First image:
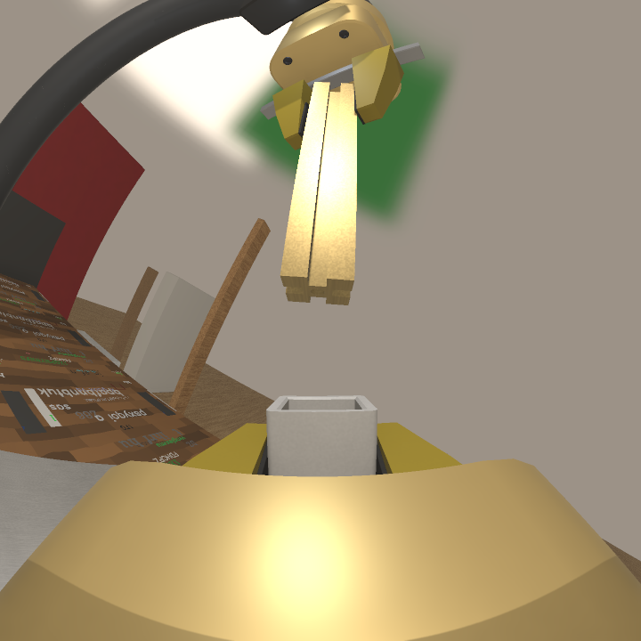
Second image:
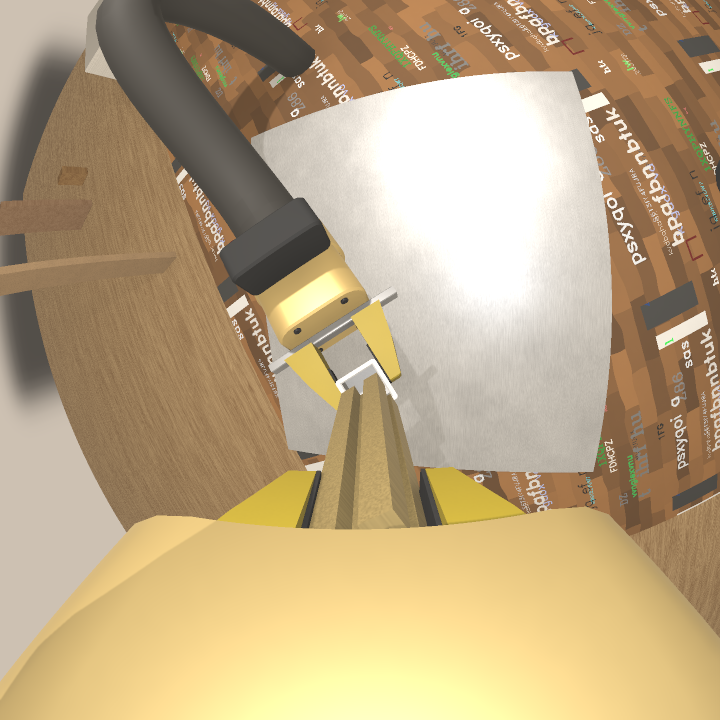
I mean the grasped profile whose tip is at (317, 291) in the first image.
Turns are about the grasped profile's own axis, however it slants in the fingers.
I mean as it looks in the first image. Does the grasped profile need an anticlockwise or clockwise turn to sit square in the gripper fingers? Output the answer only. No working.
anticlockwise
